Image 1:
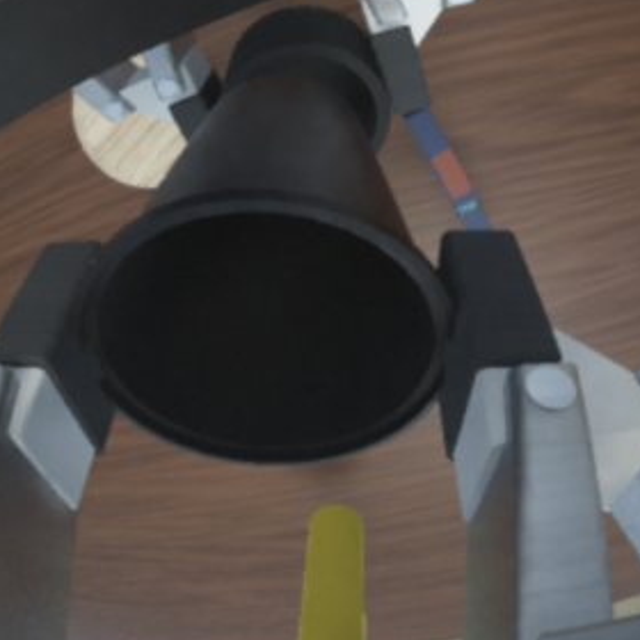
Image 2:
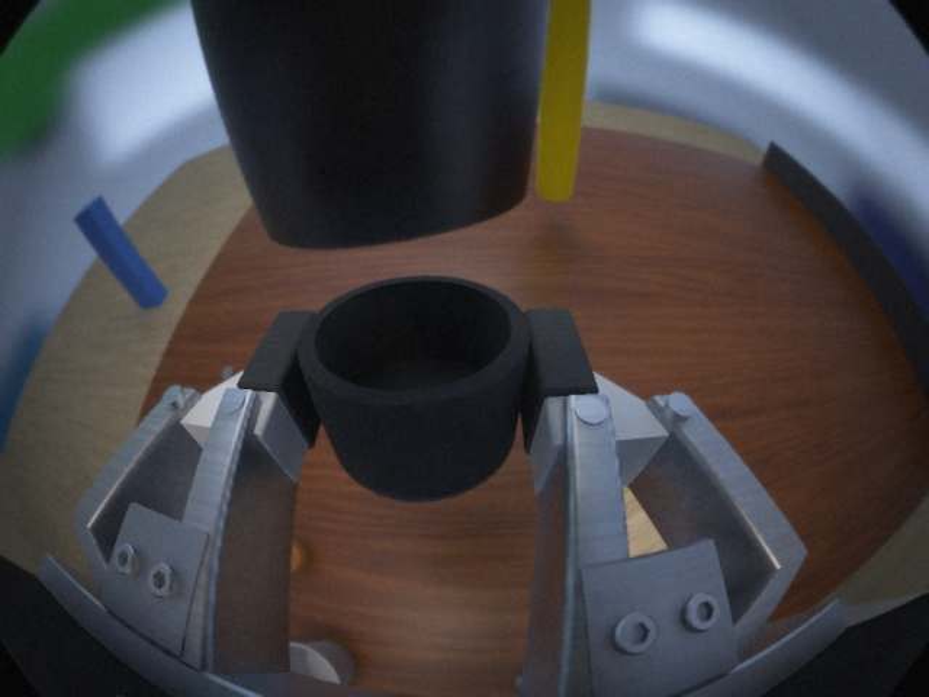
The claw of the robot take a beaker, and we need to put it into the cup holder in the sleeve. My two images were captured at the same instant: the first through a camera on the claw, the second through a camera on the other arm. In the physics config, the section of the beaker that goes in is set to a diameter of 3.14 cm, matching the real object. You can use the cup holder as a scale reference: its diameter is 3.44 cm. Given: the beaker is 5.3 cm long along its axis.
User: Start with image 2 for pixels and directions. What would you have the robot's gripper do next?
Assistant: Tilt the beaker's back end 4° right and 7° to the far side, pivoting on its tip. Shift the beaker 0.0085 m to the far side. Then push it straight in.
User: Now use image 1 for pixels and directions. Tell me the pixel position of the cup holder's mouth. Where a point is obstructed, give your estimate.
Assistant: [303, 121]
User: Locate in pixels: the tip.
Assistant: [283, 151]
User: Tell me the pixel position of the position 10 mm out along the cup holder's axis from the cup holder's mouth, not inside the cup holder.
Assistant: [303, 144]
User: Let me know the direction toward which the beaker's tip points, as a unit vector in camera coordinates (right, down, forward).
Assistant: [-0.01, -0.67, 0.74]
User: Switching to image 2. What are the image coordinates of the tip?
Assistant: [393, 190]
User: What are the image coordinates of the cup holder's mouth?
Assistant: [411, 322]
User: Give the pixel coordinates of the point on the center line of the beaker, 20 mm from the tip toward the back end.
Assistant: [375, 27]
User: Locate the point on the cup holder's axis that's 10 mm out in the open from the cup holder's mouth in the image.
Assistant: [406, 268]
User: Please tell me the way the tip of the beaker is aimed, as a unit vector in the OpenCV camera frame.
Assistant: [0.04, 0.73, 0.69]
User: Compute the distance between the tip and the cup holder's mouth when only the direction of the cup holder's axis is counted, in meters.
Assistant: 0.0240 m
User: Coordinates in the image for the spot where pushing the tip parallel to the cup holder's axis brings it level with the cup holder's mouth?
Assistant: [409, 351]
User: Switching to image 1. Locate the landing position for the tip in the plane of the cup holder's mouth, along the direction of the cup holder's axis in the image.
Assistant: [287, 92]
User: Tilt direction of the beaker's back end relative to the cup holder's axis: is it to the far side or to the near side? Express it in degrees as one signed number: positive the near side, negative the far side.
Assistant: +8
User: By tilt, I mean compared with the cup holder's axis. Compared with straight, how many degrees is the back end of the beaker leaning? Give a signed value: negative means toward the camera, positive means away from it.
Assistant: -8°
